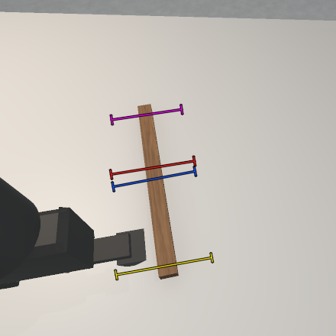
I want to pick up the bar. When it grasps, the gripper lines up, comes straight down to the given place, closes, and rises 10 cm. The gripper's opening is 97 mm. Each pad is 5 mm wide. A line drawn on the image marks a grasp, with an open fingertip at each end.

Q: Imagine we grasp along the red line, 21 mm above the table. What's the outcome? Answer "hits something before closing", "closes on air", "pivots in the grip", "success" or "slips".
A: closes on air
